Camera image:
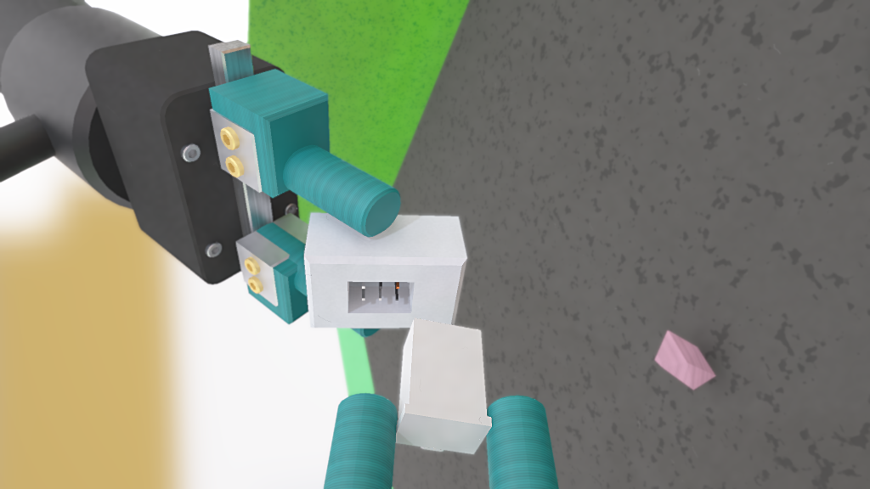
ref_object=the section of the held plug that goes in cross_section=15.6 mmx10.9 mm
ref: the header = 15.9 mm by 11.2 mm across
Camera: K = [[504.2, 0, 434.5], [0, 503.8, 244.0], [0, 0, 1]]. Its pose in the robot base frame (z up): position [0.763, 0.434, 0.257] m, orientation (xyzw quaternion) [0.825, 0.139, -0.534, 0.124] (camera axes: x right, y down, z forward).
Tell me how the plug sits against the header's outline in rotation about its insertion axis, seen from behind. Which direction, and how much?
Clockwise, 9 degrees
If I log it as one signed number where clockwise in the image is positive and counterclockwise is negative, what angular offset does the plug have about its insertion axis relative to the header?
9°
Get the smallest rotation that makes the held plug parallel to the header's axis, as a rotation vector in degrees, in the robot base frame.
[2, 6, 1]
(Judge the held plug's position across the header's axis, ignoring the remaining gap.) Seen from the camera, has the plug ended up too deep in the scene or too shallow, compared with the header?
Too deep
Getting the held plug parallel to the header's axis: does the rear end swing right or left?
right
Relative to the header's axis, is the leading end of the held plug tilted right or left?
right
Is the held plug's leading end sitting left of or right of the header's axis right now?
right
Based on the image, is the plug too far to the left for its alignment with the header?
No
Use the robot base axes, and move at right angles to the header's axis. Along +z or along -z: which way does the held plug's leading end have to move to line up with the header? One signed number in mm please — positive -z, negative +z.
-13
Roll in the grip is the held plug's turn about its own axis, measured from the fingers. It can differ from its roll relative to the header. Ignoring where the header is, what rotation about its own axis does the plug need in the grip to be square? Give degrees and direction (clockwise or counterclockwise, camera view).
14° counterclockwise
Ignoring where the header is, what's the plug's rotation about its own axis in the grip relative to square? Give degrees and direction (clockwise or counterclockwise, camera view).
14° clockwise
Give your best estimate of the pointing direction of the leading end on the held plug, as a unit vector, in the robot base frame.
[-0.87, 0.34, -0.35]
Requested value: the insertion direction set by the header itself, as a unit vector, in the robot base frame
[-0.91, 0.33, -0.25]
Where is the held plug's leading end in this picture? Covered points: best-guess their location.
x=441, y=338
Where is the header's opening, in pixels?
x=380, y=298
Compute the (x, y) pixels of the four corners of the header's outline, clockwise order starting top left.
x=347, y=281, x=414, y=282, x=411, y=313, x=347, y=313
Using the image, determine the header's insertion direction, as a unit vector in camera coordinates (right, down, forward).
[-0.09, -0.65, 0.76]
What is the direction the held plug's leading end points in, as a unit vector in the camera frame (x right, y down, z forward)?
[0.01, -0.65, 0.76]
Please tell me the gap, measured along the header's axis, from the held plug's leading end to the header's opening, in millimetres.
12 mm
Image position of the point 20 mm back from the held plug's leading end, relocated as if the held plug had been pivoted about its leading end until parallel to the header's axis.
x=451, y=416
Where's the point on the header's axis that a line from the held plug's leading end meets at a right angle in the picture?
x=381, y=336
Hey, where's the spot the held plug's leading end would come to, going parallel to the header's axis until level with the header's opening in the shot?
x=436, y=300
